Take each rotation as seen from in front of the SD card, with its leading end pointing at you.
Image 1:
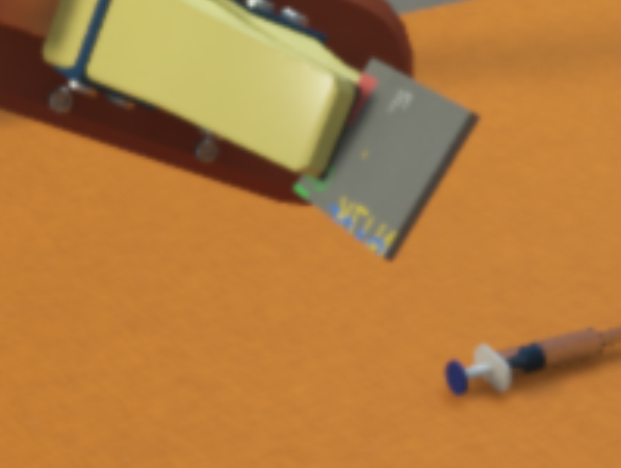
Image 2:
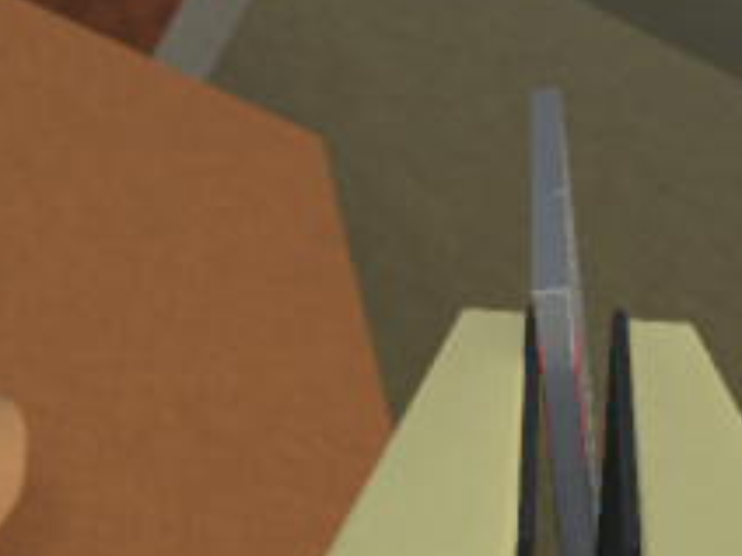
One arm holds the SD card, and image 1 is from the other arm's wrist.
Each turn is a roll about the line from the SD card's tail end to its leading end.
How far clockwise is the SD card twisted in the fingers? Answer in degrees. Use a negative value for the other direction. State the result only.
9
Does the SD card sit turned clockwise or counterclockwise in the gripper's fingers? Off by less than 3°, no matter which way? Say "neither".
clockwise
